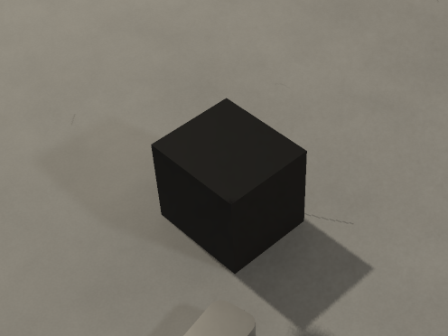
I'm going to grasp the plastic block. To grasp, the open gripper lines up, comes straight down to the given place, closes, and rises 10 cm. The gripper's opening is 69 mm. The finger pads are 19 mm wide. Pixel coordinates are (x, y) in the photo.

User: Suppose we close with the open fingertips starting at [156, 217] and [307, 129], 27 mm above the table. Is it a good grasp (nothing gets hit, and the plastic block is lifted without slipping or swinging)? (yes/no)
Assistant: yes
